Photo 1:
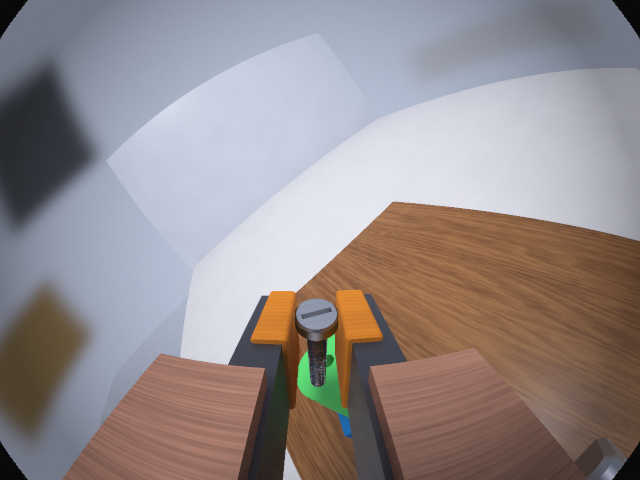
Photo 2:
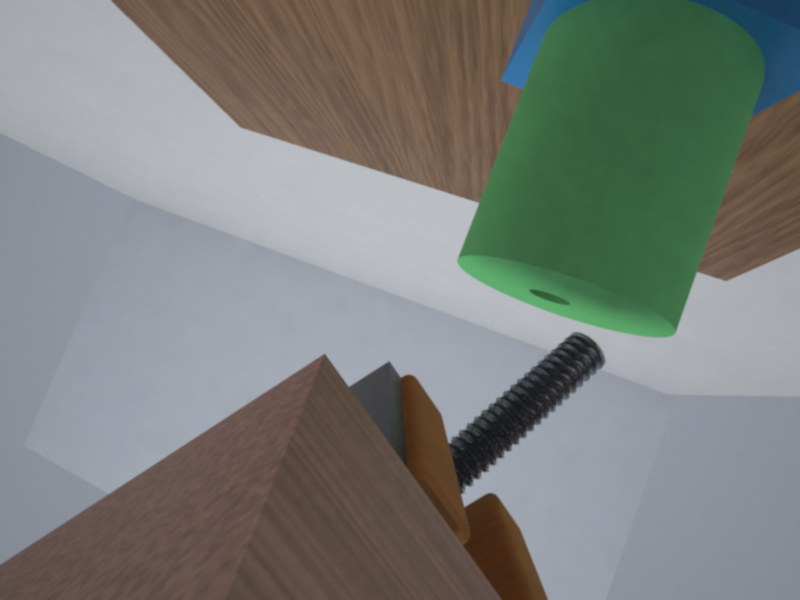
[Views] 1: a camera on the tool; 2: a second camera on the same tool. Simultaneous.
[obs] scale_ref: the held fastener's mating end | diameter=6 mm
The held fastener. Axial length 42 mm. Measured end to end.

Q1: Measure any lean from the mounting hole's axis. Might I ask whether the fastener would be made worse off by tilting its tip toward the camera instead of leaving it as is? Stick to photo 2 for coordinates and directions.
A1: No
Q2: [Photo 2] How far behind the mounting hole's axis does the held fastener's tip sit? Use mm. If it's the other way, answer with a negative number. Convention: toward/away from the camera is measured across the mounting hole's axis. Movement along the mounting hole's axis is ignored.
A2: -10.5
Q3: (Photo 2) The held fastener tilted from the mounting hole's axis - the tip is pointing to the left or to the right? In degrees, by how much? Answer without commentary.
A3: 25° right
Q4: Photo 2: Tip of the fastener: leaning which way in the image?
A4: Right
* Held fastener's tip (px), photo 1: (317, 380)
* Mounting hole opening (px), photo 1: (327, 361)
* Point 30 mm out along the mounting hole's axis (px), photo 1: (283, 324)
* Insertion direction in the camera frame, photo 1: [0.55, 0.73, 0.40]
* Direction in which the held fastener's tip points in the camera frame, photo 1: [0.00, 0.85, 0.53]
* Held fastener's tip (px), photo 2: (588, 348)
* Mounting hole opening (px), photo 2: (549, 297)
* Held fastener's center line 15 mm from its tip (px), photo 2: (507, 420)
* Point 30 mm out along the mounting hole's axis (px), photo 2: (482, 479)
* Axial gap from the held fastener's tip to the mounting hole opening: 6.7 mm
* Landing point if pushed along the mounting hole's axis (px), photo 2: (605, 301)
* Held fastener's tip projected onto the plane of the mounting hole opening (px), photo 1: (327, 386)
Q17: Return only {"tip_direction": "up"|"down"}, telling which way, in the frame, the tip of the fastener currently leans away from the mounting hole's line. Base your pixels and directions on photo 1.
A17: {"tip_direction": "down"}
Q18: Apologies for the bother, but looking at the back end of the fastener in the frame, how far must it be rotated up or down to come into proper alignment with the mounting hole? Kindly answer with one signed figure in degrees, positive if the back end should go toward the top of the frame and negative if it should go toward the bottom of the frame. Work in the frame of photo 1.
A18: -21°
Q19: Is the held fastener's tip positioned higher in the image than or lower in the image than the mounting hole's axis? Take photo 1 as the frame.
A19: Lower
